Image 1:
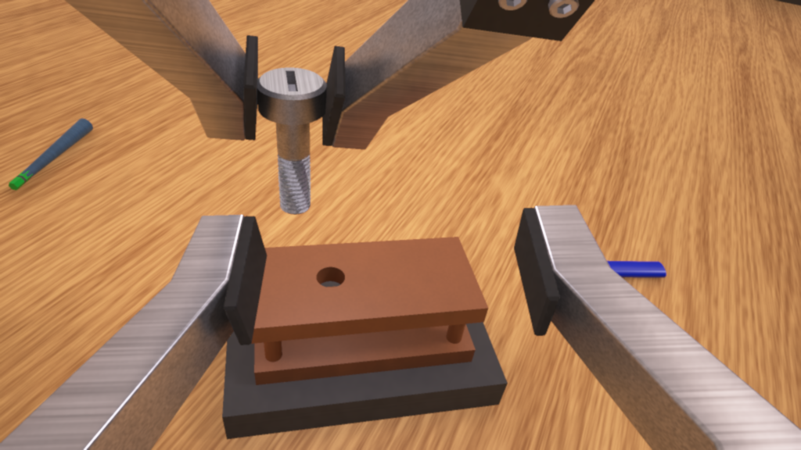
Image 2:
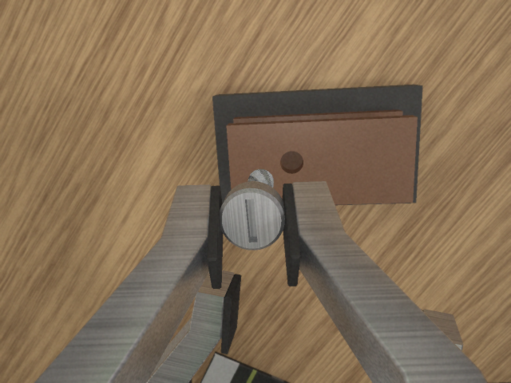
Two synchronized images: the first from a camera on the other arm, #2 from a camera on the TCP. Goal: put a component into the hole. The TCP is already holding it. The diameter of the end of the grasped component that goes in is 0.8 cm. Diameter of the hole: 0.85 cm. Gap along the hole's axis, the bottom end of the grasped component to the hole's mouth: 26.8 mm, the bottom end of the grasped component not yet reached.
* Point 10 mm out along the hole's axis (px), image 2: x=292, y=168
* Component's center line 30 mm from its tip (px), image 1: x=292, y=100
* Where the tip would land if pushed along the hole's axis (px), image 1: x=297, y=277
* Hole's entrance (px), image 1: x=330, y=277
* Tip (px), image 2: x=261, y=180
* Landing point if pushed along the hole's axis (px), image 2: x=265, y=161
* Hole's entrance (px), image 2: x=291, y=162
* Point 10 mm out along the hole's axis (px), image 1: x=331, y=252
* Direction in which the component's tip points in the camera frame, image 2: [0.08, -0.29, 0.96]
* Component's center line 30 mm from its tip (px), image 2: x=253, y=213
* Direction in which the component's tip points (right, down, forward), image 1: [-0.09, 0.77, 0.63]
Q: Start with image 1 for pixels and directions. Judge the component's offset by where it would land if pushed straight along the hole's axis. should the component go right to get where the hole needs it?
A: yes
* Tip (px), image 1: x=295, y=205
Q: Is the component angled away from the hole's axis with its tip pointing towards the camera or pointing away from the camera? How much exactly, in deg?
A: 0°
